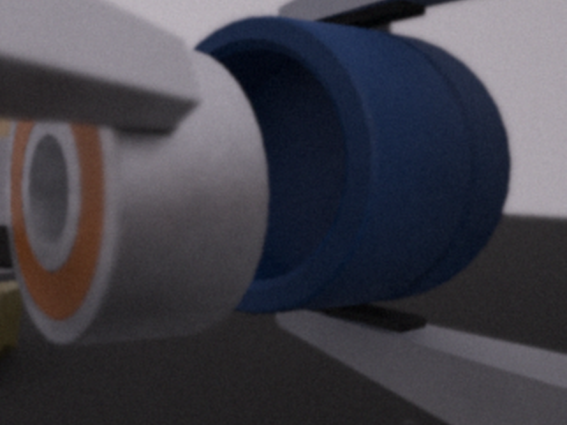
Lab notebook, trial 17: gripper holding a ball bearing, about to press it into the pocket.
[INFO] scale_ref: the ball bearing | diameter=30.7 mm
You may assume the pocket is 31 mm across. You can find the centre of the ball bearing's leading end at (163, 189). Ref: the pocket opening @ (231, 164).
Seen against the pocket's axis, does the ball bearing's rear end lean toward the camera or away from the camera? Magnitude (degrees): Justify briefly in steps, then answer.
Leading end at (163, 189)
10 mm back along its center line: (81, 190)
If it were straight, that would be at (83, 190)
The difference has a component of 2.6 px away from the camera
At about 4.52 px/mm, that's 2.6 / 4.52 = 0.6 mm
Its rear end leans asin(0.6 / 10) = 3° that way, so its leading end points toward the camera
=> 3 deg away
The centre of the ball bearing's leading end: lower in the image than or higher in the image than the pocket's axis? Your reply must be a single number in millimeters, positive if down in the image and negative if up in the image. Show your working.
Leading end at (163, 189), pocket at (231, 164)
Gap along the axis ≈ 16.3 mm
Pushed straight in, it lands at (275, 189)
Its miss has a component of 24.4 px down in the image
Scale that way ≈ 7.79 px/mm
Offset = 24.4 / 7.79 = 3.1 mm
=> 3.1
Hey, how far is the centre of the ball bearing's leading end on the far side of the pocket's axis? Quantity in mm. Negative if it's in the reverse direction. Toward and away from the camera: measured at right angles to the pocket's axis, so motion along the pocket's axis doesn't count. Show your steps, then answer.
Leading end at (163, 189), pocket at (231, 164)
Gap along the axis ≈ 16.3 mm
Pushed straight in, it lands at (275, 189)
Its miss has a component of 43.8 px toward the camera
Scale that way ≈ 6.03 px/mm
Offset = 43.8 / 6.03 = 7.3 mm
=> -7.3
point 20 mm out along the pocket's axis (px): (101, 162)
